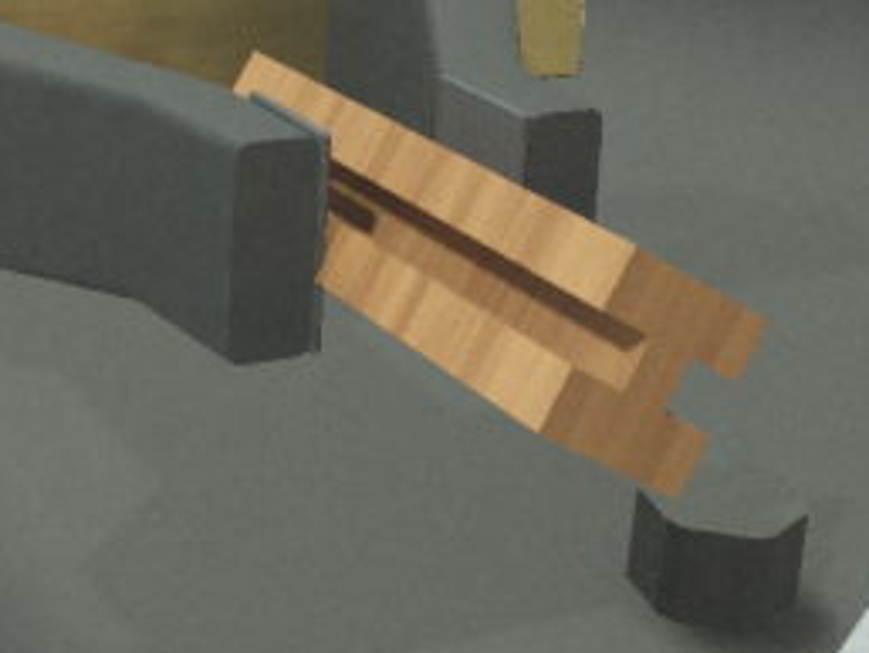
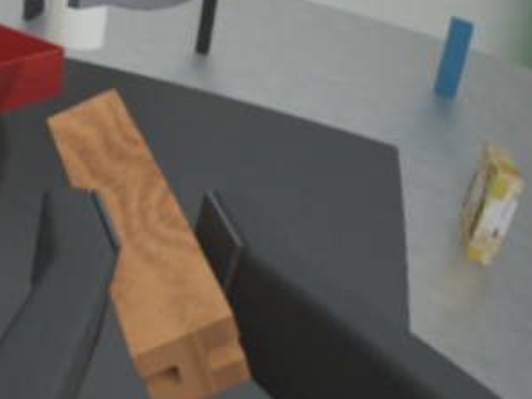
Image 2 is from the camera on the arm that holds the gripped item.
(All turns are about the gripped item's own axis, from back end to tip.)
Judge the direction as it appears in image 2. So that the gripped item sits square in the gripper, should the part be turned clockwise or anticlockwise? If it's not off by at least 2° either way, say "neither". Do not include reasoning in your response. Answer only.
Clockwise
